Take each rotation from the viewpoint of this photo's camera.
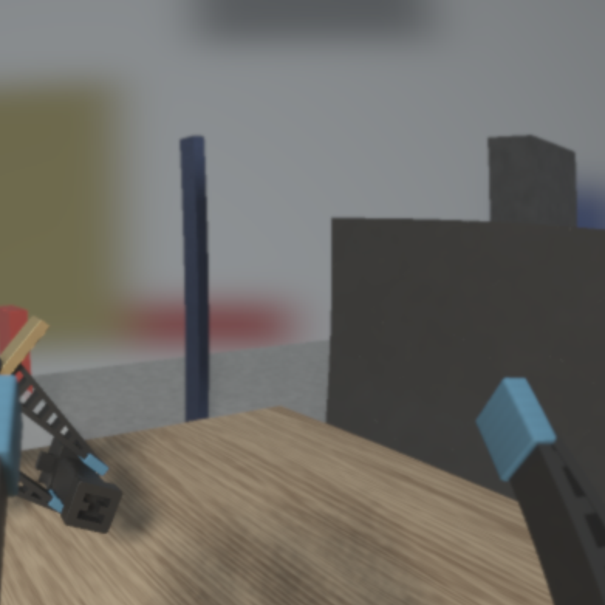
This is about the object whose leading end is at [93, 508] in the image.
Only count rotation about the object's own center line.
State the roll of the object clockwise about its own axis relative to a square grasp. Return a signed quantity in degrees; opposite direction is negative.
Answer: -21
